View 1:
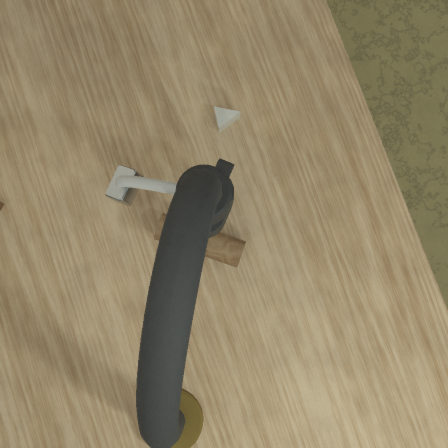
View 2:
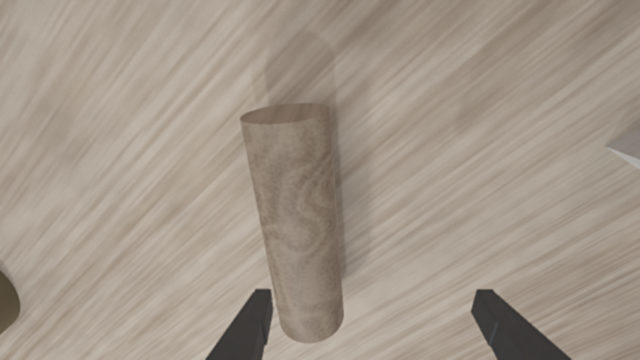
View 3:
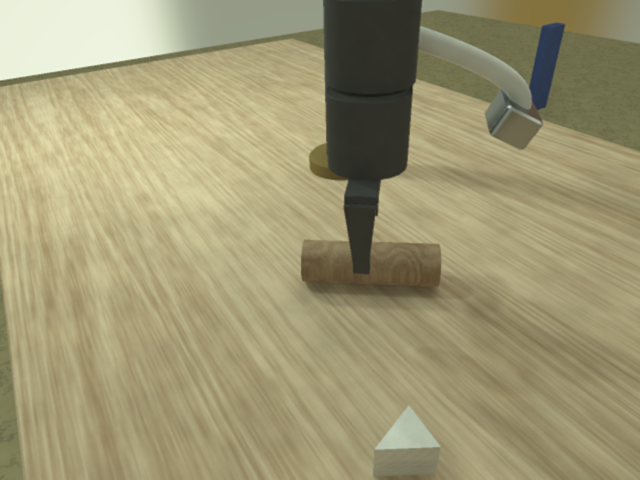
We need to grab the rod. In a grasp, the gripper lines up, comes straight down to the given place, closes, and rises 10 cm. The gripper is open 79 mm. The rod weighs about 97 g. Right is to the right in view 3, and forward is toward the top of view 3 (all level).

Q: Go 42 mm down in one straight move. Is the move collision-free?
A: No
